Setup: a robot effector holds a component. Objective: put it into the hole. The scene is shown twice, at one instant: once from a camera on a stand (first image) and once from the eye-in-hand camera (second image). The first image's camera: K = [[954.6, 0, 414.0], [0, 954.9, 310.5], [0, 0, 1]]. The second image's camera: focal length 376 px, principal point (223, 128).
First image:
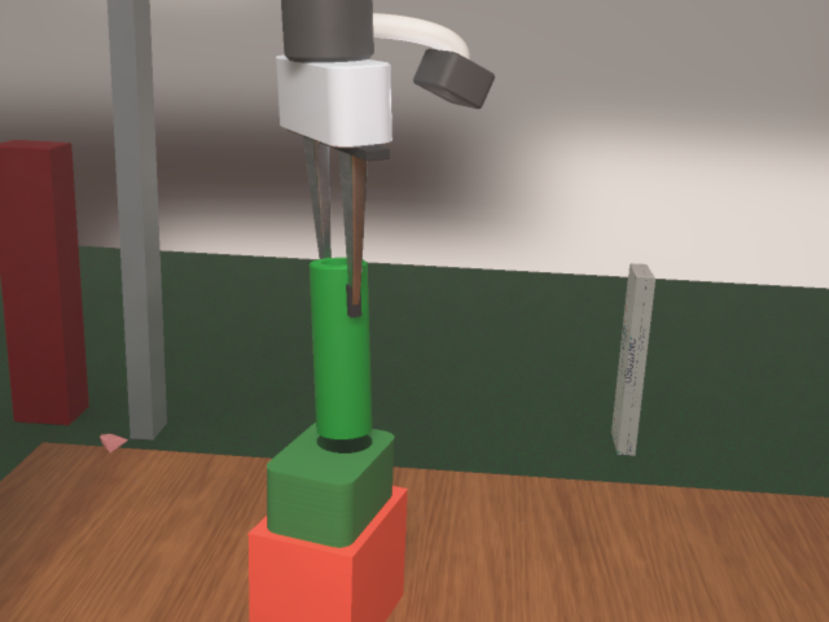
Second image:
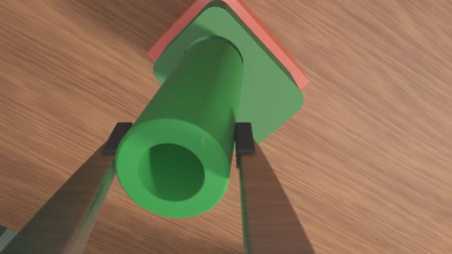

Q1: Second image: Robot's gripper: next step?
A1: Tilt the component's rear end 5 deg right, pivoting on its tip. Then guide it straight in.
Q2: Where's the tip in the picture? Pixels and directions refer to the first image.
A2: (344, 429)
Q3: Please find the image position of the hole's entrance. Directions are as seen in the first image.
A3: (344, 441)
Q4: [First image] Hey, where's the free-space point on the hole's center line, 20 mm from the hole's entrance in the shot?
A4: (345, 413)
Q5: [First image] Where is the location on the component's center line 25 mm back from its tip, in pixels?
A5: (343, 393)
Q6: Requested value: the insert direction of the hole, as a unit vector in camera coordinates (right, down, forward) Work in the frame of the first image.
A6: [-0.04, 0.96, 0.29]
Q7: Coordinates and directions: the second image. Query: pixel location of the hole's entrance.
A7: (212, 66)
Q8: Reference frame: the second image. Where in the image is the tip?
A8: (212, 70)
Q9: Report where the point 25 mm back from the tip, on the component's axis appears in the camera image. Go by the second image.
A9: (206, 84)
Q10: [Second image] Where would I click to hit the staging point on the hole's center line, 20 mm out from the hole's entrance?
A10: (211, 75)
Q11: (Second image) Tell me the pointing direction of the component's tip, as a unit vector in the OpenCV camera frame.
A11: [0.09, -0.43, 0.90]
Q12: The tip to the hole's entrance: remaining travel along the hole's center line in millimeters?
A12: 8.9 mm
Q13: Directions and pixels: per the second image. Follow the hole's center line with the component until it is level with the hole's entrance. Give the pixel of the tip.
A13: (212, 66)
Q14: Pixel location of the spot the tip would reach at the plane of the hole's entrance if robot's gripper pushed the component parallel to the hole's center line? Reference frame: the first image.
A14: (344, 441)
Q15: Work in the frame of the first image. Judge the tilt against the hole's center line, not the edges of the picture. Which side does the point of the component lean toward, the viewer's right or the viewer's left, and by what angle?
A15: The viewer's right, 3°
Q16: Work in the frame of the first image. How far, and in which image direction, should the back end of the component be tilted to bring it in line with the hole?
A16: 3° to the right
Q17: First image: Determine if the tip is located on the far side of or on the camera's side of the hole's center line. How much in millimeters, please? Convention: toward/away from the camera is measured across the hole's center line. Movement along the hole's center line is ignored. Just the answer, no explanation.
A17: 0.1 mm to the camera's side
